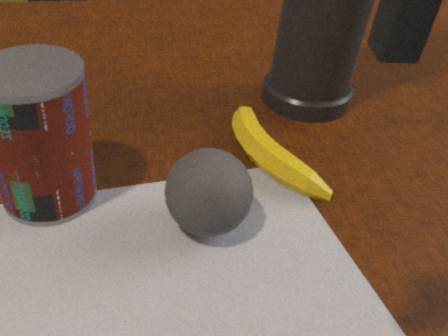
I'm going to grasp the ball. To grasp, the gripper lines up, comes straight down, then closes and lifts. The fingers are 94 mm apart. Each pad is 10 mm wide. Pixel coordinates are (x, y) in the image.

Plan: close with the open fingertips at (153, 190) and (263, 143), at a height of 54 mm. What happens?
It slips out of the fingers as they lift.
